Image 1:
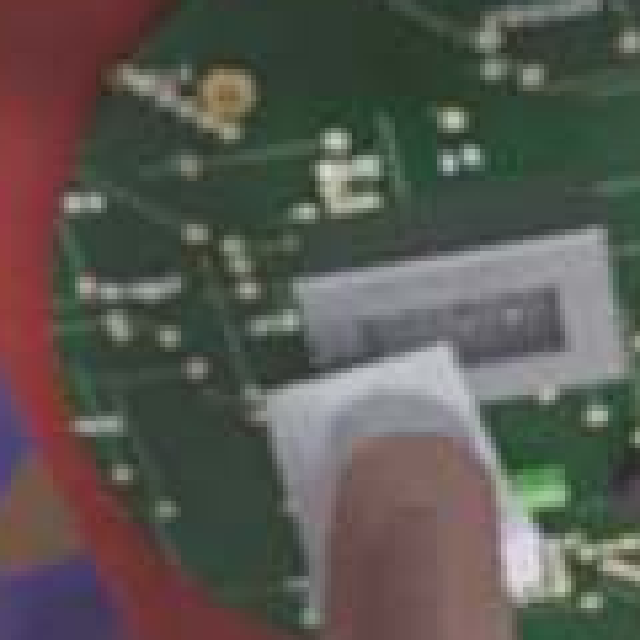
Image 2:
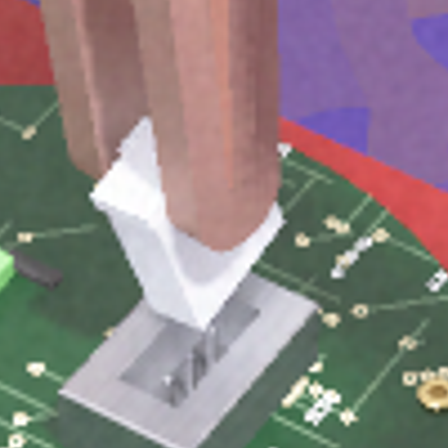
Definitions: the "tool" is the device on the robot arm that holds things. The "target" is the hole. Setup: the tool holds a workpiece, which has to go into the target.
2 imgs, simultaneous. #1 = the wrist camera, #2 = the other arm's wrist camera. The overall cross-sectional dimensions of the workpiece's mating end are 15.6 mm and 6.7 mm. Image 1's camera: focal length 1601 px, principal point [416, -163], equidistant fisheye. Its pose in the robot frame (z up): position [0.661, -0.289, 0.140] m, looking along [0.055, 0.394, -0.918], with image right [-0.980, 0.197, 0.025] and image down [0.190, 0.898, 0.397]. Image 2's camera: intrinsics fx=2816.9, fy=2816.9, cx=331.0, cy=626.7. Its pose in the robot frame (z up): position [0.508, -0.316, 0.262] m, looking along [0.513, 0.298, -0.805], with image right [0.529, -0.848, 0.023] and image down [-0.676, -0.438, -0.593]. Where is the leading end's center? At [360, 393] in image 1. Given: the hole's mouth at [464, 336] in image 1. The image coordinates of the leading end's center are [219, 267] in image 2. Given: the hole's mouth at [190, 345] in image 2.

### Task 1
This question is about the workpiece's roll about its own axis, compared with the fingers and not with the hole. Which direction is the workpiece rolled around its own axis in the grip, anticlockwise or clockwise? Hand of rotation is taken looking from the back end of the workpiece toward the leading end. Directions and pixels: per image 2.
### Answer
anticlockwise
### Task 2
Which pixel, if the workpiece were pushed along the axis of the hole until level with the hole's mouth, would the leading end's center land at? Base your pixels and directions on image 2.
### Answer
[219, 282]
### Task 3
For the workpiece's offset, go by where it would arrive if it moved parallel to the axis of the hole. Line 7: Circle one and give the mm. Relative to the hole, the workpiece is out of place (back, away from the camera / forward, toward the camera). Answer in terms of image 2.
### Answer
Back, away from the camera, 9.0 mm
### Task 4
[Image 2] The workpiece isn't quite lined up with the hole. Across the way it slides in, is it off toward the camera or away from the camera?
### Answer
away
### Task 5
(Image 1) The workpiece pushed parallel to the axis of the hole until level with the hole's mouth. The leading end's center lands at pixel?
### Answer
[360, 374]
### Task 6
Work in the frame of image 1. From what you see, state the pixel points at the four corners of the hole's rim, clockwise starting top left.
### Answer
[357, 319], [556, 285], [569, 351], [376, 383]
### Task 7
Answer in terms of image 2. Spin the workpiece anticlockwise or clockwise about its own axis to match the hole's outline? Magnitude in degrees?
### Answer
3 deg anticlockwise
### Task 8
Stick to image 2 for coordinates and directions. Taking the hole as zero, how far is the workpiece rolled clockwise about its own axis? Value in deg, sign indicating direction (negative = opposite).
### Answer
3
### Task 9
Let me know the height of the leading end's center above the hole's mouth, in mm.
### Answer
2.3
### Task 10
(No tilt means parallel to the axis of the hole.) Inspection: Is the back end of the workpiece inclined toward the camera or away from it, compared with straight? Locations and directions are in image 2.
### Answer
The back end is inclined 6° toward the camera.
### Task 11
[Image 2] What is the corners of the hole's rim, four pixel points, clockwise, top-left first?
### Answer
[203, 283], [261, 311], [176, 408], [117, 379]
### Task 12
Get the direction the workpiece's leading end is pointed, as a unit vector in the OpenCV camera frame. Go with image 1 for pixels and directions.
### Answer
[-0.27, -0.47, 0.84]
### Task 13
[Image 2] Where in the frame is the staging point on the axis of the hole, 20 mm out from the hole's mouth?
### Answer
[186, 209]
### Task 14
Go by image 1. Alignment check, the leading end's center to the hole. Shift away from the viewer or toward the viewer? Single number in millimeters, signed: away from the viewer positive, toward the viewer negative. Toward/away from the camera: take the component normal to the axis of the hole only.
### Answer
-4.0
